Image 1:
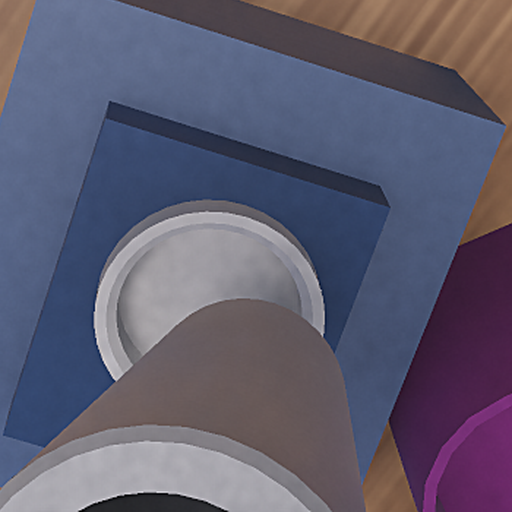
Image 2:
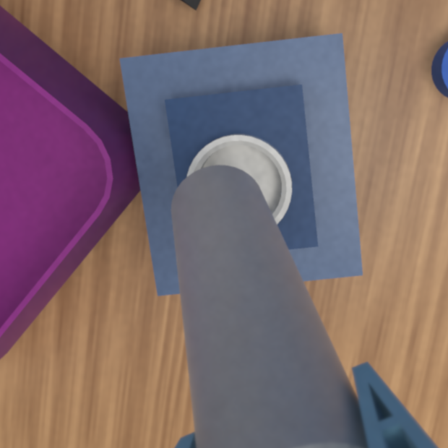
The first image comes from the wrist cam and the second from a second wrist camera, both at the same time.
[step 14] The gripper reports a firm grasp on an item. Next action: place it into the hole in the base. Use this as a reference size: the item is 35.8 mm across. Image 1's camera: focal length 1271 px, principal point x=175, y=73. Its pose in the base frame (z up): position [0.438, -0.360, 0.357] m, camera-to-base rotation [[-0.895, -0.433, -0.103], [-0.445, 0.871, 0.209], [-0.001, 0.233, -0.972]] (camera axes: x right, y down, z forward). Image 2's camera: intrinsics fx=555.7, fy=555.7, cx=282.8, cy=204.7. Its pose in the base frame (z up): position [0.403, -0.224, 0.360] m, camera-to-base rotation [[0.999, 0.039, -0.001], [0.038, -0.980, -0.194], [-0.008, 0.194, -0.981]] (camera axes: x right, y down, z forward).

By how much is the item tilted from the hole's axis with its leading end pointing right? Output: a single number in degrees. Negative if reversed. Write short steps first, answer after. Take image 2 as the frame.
Leading end at x=218, y=208
50 mm back along its center line: x=238, y=279
If it were straight, that would be at x=197, y=241
The difference has a component of 38.3 px right
At about 3.31 px/mm, that's 38.3 / 3.31 = 11.6 mm
Its tail end leans asin(11.6 / 50) = 13° that way, so its leading end points left
Final answer: -13
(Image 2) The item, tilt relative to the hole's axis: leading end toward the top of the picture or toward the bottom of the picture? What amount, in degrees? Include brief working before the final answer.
Leading end at x=218, y=208
50 mm back along its center line: x=238, y=279
If it were straight, that would be at x=197, y=241
The difference has a component of 40.3 px toward the bottom of the picture
At about 3.19 px/mm, that's 40.3 / 3.19 = 12.6 mm
Its tail end leans asin(12.6 / 50) = 15° that way, so its leading end points toward the top of the picture
Final answer: up, 15°
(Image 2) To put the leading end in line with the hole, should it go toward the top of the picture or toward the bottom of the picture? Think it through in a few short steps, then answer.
Leading end at x=218, y=208, hole at x=238, y=188
Gap along the axis ≈ 33.3 mm
Pushed straight in, it lands at x=227, y=193
Its miss has a component of 5.0 px toward the bottom of the picture
Scale that way ≈ 2.22 px/mm
Offset = 5.0 / 2.22 = 2.3 mm
Final answer: up
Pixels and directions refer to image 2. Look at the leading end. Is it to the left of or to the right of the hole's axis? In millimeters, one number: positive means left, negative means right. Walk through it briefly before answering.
Leading end at x=218, y=208, hole at x=238, y=188
Gap along the axis ≈ 33.3 mm
Pushed straight in, it lands at x=227, y=193
Its miss has a component of 11.4 px left
Scale that way ≈ 2.25 px/mm
Offset = 11.4 / 2.25 = 5.1 mm
Final answer: 5.1
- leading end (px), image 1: x=245, y=400
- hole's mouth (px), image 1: x=209, y=320
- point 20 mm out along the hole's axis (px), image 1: x=212, y=365
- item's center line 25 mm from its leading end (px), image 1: x=236, y=424
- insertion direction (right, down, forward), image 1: [0.00, -0.23, 0.97]
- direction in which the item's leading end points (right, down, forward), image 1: [0.11, 0.10, 0.99]
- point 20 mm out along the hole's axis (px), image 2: x=234, y=196
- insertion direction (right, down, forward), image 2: [0.01, -0.19, 0.98]
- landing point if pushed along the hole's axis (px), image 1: x=236, y=321
